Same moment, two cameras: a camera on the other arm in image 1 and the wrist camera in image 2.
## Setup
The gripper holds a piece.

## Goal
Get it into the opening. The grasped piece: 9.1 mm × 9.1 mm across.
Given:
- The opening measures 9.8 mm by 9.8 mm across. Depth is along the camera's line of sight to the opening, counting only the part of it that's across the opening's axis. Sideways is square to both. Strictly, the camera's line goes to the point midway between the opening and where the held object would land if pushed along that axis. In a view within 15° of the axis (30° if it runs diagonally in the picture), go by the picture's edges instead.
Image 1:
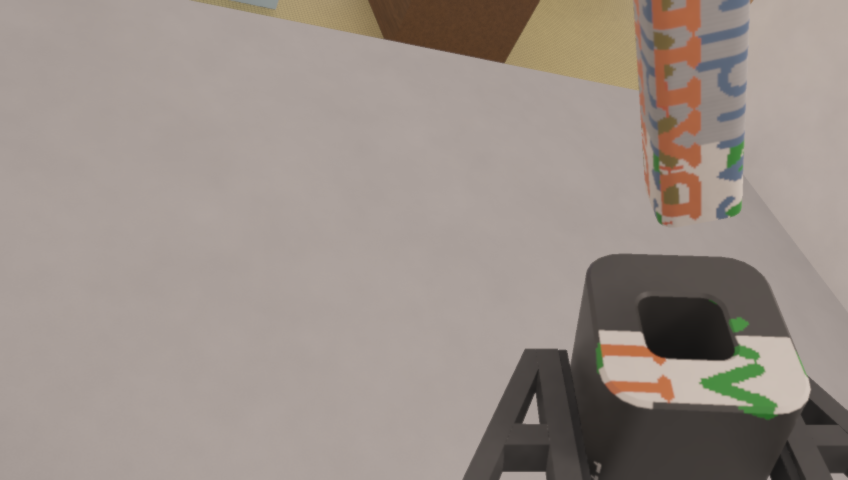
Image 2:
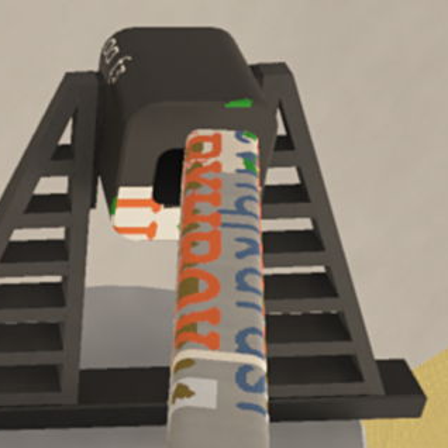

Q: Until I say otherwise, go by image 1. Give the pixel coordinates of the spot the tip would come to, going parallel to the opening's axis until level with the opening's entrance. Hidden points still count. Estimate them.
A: (672, 267)

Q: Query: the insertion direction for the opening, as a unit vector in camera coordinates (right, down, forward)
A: [0.01, 0.76, 0.65]

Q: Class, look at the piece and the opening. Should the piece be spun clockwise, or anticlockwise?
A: clockwise

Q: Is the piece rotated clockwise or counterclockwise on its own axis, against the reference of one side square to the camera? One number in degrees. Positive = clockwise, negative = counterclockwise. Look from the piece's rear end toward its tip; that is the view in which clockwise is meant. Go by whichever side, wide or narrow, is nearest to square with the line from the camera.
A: -15

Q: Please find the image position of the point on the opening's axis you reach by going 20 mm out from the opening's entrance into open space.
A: (729, 182)

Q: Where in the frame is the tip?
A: (691, 197)

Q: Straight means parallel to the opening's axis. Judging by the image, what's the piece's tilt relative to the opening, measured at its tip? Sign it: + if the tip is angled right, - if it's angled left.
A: 12°

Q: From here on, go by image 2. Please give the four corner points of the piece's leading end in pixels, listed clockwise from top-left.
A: (188, 128), (259, 132), (249, 191), (181, 187)

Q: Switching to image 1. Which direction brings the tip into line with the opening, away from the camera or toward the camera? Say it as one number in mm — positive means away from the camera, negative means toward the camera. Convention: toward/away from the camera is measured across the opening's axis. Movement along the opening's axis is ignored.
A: -9.1

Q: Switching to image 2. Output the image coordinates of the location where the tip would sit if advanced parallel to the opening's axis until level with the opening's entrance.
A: (202, 121)

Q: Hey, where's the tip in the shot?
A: (219, 160)

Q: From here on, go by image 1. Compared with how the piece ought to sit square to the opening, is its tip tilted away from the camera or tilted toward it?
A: Away from the camera

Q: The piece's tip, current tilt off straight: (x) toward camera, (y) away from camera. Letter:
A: y

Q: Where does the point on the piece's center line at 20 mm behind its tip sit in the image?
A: (689, 38)

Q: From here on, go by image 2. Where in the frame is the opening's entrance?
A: (187, 179)

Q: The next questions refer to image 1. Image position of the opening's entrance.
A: (685, 324)

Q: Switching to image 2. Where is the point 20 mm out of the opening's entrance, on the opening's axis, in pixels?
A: (218, 258)

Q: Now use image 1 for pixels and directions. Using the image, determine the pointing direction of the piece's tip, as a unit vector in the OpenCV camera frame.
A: [0.24, 0.74, 0.63]
